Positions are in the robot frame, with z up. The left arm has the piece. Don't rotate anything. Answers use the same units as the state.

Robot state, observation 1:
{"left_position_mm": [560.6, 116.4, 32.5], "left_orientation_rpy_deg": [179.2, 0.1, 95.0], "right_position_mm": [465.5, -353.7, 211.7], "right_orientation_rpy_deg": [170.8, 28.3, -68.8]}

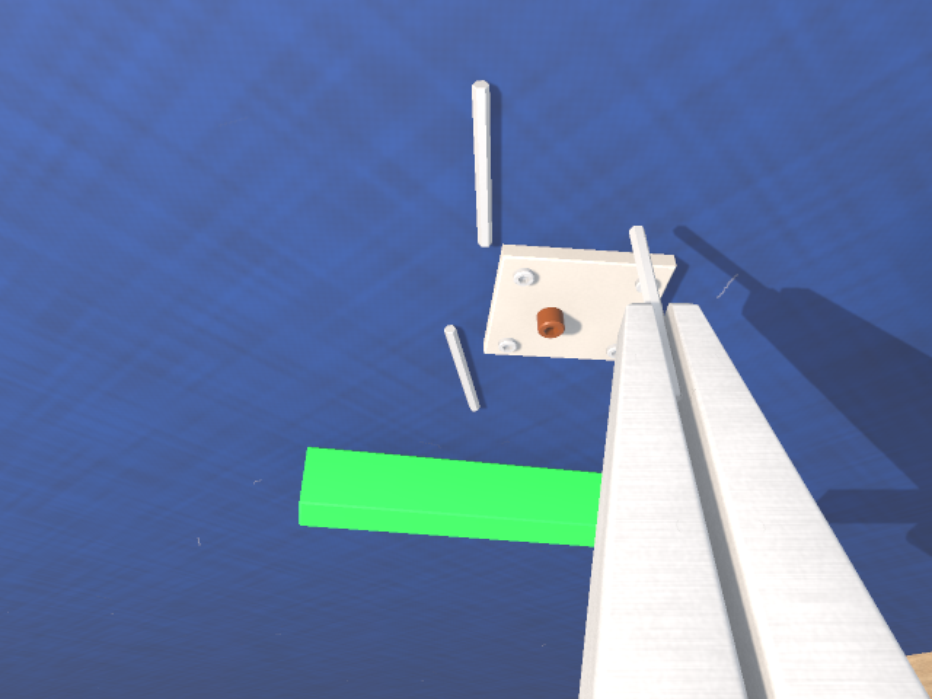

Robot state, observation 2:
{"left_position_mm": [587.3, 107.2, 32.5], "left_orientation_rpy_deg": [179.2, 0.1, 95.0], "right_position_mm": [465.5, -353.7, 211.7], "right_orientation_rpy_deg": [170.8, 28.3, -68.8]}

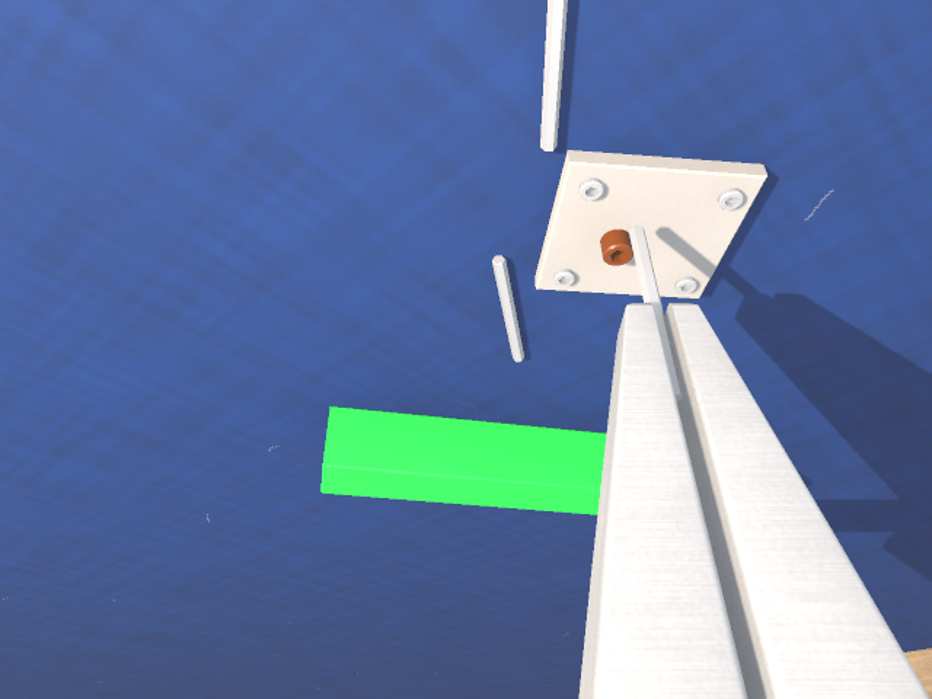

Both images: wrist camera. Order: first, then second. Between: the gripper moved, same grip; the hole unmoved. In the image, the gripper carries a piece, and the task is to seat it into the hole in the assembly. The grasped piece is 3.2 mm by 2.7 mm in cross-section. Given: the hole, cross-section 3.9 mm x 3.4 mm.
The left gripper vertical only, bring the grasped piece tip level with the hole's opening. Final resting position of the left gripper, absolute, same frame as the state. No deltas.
[587.3, 107.2, 30.6]
